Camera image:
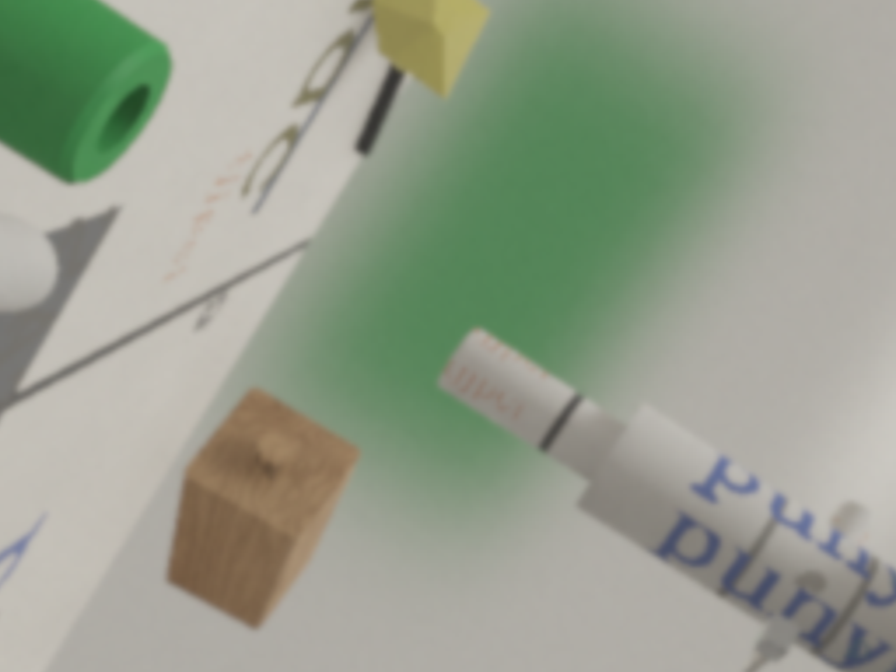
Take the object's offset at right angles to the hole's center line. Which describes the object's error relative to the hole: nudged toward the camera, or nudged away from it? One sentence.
It's nudged toward the camera.
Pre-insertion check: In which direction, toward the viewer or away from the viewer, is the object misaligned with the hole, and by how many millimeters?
Toward the viewer, 2 mm
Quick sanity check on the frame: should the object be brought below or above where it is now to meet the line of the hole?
Above
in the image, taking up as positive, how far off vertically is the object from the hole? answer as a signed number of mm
-1 mm
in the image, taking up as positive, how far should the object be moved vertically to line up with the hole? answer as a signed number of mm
+1 mm
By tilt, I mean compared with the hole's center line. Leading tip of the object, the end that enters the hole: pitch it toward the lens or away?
Toward the lens
